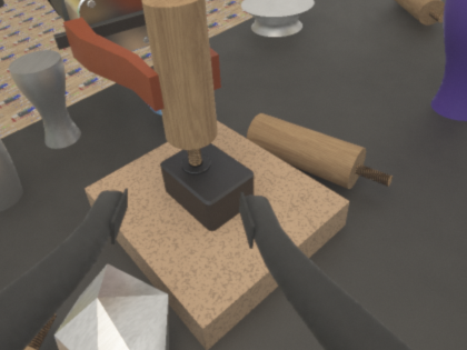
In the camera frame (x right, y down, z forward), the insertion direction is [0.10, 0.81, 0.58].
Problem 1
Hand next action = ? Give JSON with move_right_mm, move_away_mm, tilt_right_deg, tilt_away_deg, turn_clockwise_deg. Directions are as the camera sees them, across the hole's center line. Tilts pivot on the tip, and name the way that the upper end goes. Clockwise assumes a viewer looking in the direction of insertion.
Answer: {"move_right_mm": 0.2, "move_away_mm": 0.0, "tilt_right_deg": 0, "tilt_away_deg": 0, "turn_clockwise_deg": 0}
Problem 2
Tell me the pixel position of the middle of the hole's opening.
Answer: (195, 162)
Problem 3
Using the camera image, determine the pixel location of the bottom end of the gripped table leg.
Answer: (195, 161)
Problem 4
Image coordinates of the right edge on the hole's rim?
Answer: (203, 161)
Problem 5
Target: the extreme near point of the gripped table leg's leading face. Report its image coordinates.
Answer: (196, 165)
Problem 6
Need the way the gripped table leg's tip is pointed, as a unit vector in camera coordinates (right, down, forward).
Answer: [0.10, 0.81, 0.58]
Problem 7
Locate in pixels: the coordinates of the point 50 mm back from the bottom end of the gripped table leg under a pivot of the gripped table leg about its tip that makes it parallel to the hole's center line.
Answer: (186, 90)
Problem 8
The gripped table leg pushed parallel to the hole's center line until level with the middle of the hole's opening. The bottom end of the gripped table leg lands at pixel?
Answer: (195, 162)
